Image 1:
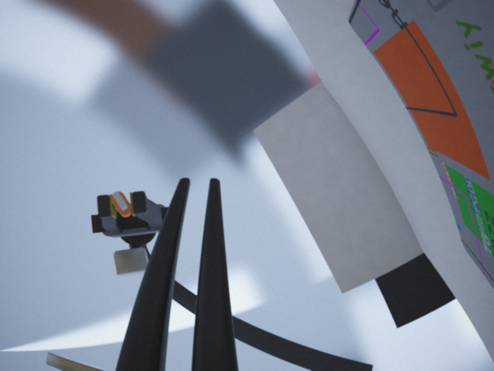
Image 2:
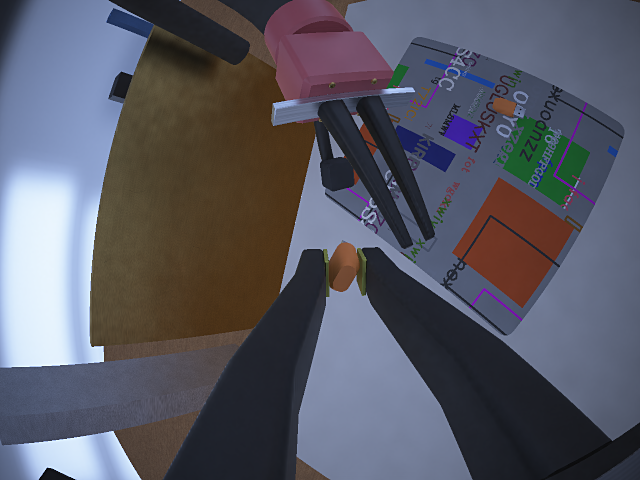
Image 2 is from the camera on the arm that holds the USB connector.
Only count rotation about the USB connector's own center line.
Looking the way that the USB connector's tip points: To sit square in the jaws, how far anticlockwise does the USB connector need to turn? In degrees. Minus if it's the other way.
29

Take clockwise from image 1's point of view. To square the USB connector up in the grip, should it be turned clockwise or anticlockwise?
Clockwise

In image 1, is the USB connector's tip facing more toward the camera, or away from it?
Toward

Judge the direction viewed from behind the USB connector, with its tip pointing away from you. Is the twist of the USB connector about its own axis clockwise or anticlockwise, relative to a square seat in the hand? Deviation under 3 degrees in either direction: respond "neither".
Clockwise

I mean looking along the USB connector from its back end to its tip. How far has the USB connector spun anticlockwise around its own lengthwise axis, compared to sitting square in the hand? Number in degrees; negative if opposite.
-29
